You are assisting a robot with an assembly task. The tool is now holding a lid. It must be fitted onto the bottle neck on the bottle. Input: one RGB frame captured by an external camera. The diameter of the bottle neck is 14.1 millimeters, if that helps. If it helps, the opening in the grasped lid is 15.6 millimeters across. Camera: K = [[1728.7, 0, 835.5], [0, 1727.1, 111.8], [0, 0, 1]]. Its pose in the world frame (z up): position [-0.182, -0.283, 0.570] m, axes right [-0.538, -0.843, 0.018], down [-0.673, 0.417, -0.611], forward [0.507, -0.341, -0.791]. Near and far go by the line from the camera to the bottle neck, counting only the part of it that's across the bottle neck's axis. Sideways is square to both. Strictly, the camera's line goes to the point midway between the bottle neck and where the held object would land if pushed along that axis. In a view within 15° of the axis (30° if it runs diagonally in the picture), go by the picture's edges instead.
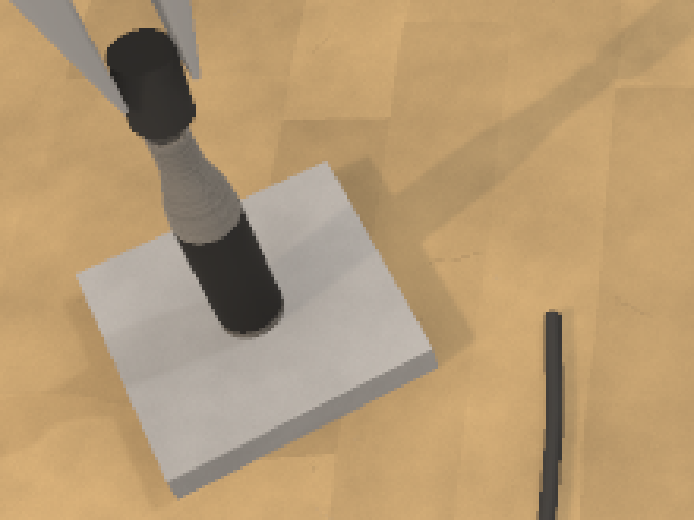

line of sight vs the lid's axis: 45°
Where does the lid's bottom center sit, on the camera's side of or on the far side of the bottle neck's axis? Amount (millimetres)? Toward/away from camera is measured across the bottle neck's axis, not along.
1.0 mm to the camera's side
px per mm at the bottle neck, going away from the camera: 2.4
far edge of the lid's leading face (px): (152, 95)
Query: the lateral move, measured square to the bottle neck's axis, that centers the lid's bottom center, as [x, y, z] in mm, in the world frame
[1.0, 1.1, 0.0]
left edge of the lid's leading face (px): (130, 127)
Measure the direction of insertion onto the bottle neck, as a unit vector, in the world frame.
[0.00, 0.00, -1.00]
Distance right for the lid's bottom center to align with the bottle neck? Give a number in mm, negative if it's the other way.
-1.1
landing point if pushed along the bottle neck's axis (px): (169, 131)
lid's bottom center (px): (162, 115)
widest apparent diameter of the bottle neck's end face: 47 px
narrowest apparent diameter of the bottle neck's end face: 33 px
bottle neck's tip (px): (165, 130)
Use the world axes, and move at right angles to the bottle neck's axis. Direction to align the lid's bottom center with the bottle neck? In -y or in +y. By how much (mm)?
1.1 mm +y
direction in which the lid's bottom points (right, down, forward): [-0.05, 0.68, 0.73]
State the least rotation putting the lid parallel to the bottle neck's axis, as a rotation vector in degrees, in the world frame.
[-5, -3, 0]
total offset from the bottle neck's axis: 1.5 mm
